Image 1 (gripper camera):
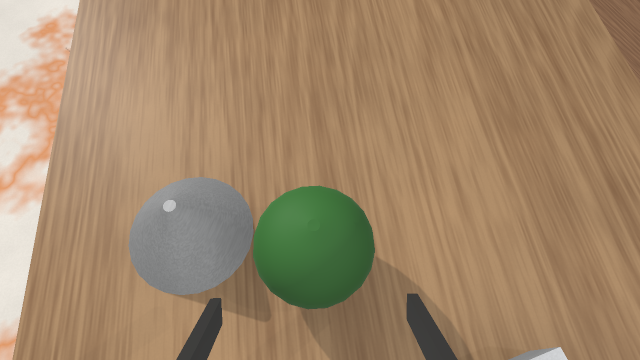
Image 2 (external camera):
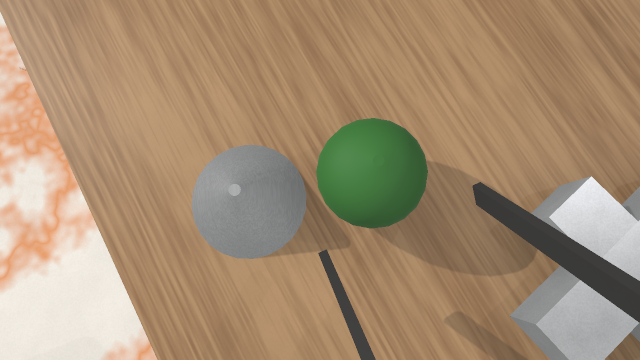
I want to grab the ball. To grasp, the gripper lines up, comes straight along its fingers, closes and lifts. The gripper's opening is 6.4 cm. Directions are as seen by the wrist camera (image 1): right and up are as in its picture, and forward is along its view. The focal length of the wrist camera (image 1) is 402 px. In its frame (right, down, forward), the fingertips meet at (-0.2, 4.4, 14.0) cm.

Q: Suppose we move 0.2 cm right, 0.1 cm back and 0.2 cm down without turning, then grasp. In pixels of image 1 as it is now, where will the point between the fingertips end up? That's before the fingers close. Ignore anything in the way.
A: (320, 314)

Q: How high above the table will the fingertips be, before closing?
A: 3.9 cm

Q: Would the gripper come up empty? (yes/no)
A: yes
